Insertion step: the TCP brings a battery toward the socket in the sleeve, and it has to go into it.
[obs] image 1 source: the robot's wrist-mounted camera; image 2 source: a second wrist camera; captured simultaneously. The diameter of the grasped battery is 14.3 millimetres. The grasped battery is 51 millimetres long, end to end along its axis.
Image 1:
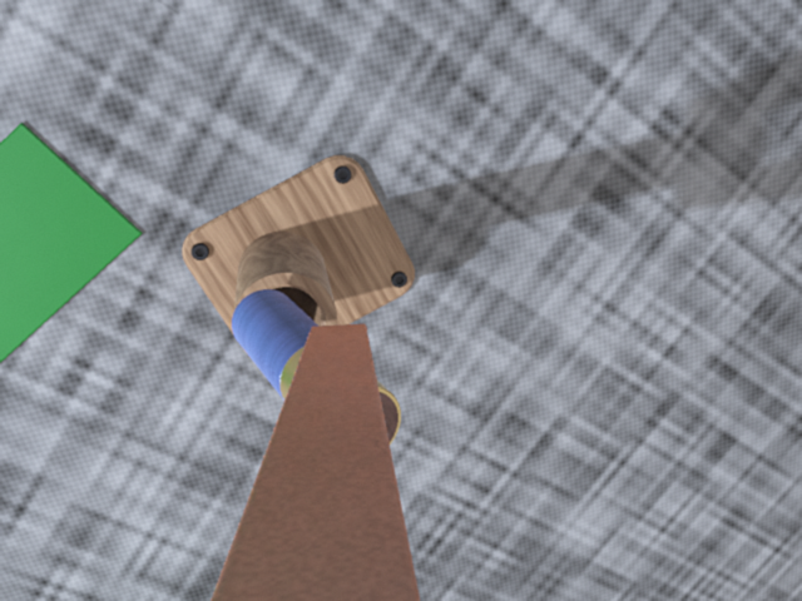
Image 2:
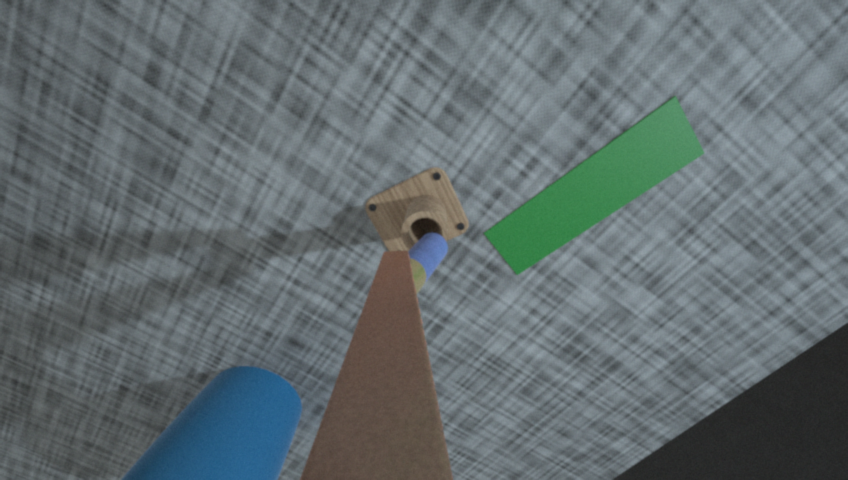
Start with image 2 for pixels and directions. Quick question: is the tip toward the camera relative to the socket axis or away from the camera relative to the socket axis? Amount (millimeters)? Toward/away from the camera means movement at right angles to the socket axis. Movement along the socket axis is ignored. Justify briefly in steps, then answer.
Image 2: tip at [434, 246], socket at [424, 233]
Image 1: tip at [263, 319], socket at [286, 321]
Let g be the gap along the axis, d the offset away from image 2's camera, and s the offset to the right in image 2
s ≈ 5.0 mm
In image 2 it looks 5.6 mm out along the axis: 0.36 g + 0.93 d - 0.04 s = 5.6
In image 1 it looks -0.8 mm out along the axis: 0.39 g - 0.92 d - 0.05 s = -0.8
Solving: g = 7.0 mm, d = 3.5 mm
Answer: 3.5 mm away
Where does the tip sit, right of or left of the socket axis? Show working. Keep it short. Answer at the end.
Tip at [434, 246], socket at [424, 233]
Gap along the axis ≈ 7.0 mm
Pushed straight in, it lands at [434, 240]
Its miss has a component of 9.9 px right
Scale that way ≈ 1.97 px/mm
Offset = 9.9 / 1.97 = 5.0 mm
Answer: Right
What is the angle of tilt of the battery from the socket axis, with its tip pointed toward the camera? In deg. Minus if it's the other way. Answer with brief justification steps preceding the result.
Tip at [434, 246]
20 mm back along its center line: [419, 263]
If it were straight, that would be at [433, 264]
The difference has a component of 0.7 px away from the camera
At about 2.07 px/mm, that's 0.7 / 2.07 = 0.3 mm
Its tail end leans asin(0.3 / 20) = 1° that way, so its tip points toward the camera
Answer: 1
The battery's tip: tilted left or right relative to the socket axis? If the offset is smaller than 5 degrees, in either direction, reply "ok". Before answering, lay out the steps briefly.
Tip at [434, 246]
20 mm back along its center line: [419, 263]
If it were straight, that would be at [433, 264]
The difference has a component of 14.4 px left
At about 2.3 px/mm, that's 14.4 / 2.3 = 6.3 mm
Its tail end leans asin(6.3 / 20) = 18° that way, so its tip points right
Answer: Right
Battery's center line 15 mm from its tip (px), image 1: [287, 345]
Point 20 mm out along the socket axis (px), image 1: [289, 359]
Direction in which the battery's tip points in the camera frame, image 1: [-0.48, -0.32, 0.82]
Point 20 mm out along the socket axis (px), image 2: [423, 249]
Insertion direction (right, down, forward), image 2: [0.04, -0.37, 0.93]
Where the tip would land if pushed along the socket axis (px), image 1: [263, 307]
